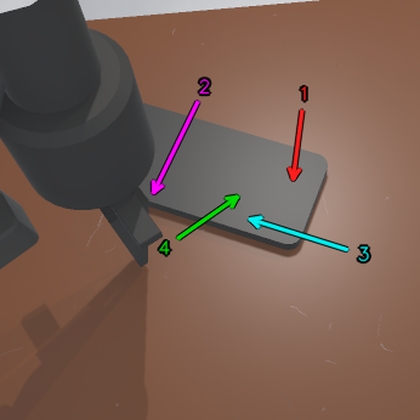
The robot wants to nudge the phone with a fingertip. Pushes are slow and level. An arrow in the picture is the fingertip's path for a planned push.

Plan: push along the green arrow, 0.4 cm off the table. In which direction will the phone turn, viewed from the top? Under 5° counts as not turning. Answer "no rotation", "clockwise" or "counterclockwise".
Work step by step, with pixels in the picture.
The push goes from [178, 237] to [237, 197].
In the picture, it goes mostly right.
The center of mass is at [210, 173].
The push's line passes below the center of mass.
Pushing right, below the center of mass, turns it counterclockwise.
Answer: counterclockwise
